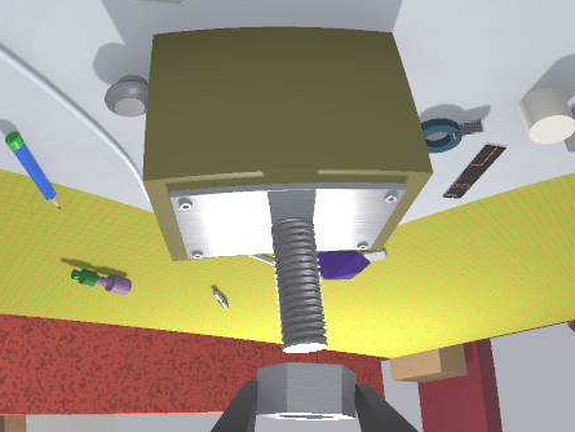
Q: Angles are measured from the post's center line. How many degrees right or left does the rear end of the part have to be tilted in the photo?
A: 7° right.
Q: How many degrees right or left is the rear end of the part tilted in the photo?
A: 7° left.
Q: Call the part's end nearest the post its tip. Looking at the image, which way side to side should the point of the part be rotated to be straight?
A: Left
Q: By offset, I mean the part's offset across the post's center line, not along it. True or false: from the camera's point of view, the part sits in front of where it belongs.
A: True
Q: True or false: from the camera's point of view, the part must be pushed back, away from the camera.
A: True
